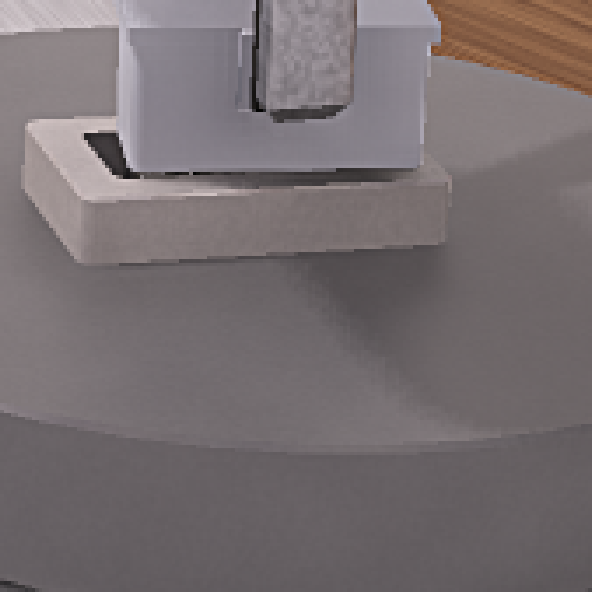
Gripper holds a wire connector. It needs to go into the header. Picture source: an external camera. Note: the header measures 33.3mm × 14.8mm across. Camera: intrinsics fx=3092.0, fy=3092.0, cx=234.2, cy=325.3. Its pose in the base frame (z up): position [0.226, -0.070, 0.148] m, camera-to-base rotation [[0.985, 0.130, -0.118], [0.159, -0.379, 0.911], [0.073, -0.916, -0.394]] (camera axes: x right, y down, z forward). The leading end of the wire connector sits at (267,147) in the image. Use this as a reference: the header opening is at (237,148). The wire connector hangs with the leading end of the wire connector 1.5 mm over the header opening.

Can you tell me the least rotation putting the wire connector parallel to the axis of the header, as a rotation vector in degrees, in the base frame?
[-2, 1, 0]
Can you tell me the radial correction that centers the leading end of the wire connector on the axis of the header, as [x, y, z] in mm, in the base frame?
[-3.7, 2.4, 0.0]
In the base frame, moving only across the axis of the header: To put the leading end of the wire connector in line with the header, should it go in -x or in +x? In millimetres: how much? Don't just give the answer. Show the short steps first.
Move right ≈ -3.4 mm, along [0.99, 0.13, 0.00]
Move away from the camera ≈ 2.8 mm, along [-0.13, 0.99, 0.00]
x: -3.4 × 0.99 + 2.8 × -0.13 = -3.7 mm
=> -x, 3.7 mm
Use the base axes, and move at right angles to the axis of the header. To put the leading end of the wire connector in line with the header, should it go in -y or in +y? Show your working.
Move right ≈ -3.4 mm, along [0.99, 0.13, 0.00]
Move away from the camera ≈ 2.8 mm, along [-0.13, 0.99, 0.00]
y: -3.4 × 0.13 + 2.8 × 0.99 = 2.3 mm
=> +y
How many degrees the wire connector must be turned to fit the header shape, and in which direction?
10° counterclockwise
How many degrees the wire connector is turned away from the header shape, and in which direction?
10° clockwise
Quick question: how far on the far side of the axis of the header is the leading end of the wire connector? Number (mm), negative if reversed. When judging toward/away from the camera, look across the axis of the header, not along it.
-2.8
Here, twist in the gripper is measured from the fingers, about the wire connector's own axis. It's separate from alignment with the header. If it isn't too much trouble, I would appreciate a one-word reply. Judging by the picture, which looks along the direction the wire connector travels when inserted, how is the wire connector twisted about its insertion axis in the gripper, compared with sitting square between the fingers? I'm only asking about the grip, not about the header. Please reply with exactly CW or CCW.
CW
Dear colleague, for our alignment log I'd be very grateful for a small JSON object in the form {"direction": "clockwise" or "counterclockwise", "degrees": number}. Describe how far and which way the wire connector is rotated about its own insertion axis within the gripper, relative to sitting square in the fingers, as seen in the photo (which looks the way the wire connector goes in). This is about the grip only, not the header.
{"direction": "clockwise", "degrees": 10}
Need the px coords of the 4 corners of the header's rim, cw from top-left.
(79,133), (350,120), (396,164), (116,179)
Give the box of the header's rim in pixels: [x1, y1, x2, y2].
[79, 120, 396, 179]
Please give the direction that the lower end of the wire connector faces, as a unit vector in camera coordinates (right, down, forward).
[-0.05, 0.90, 0.43]
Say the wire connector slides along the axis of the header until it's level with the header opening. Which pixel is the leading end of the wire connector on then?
(266,159)
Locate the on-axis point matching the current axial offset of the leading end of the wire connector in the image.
(238,136)
